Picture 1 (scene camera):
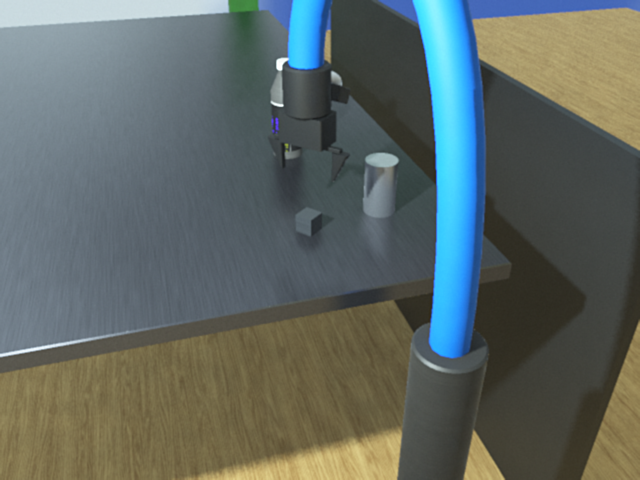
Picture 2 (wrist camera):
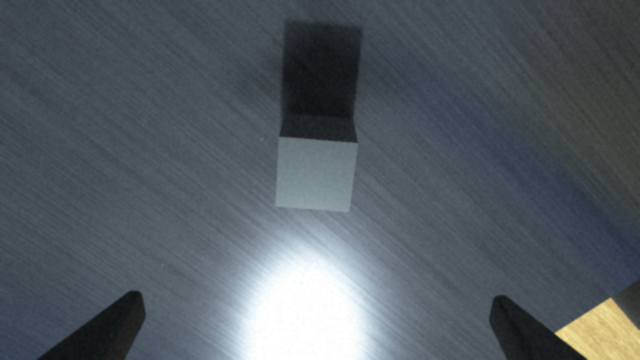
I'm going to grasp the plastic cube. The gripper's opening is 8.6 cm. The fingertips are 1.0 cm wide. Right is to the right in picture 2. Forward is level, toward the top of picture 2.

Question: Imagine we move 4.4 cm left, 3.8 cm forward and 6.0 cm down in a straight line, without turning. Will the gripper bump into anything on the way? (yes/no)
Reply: no
